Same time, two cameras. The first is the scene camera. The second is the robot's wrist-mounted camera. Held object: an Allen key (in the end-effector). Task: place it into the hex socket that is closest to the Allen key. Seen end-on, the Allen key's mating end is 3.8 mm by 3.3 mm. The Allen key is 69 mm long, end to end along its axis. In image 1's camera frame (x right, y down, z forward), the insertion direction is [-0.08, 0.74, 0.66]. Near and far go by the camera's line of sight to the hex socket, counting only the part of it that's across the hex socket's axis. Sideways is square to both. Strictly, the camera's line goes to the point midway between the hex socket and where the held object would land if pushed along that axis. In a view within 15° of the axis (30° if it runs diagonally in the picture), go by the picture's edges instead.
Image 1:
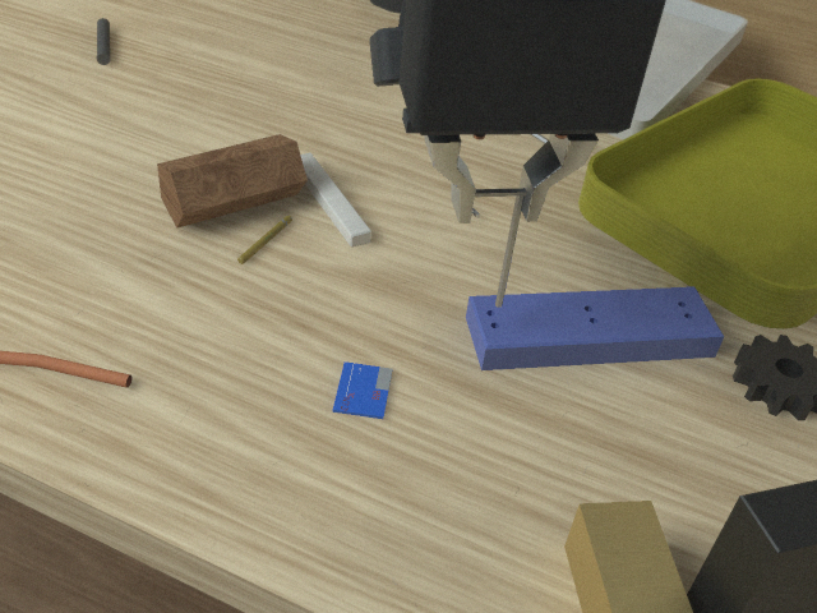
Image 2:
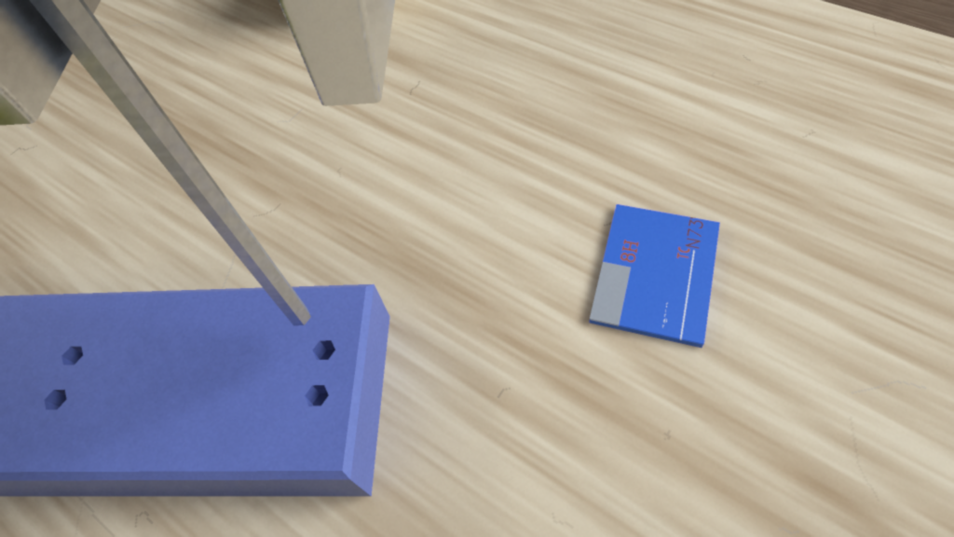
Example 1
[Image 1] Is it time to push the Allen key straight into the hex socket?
Yes. It's lined up and straight, so slide it straight in.
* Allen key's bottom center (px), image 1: (498, 305)
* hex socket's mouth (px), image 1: (494, 325)
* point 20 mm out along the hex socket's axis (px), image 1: (500, 295)
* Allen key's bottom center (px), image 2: (300, 317)
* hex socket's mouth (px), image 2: (323, 350)
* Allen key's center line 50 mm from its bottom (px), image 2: (137, 105)
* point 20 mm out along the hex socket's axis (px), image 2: (286, 301)
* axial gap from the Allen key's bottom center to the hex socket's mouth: 13.7 mm
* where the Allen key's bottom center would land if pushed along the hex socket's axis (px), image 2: (325, 349)
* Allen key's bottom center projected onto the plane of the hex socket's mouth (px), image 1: (494, 325)
